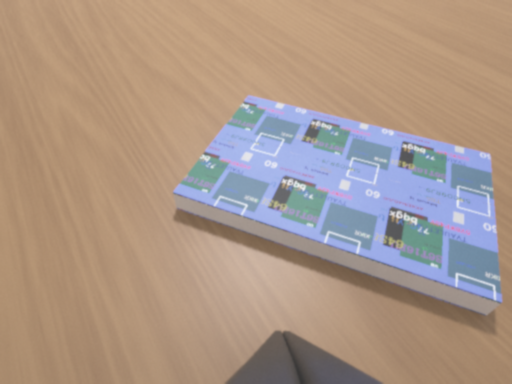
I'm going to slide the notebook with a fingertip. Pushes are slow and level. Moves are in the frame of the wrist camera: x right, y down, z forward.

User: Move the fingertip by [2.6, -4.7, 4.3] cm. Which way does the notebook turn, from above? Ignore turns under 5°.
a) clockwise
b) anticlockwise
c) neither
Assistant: c

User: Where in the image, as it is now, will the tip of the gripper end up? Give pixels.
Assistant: [328, 212]

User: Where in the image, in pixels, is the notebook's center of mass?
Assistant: [339, 180]

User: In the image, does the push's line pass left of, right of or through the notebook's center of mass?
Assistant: Through it

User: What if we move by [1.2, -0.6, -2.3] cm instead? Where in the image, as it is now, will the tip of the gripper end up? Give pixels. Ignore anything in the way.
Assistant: [328, 367]

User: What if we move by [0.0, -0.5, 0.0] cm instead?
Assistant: [281, 336]
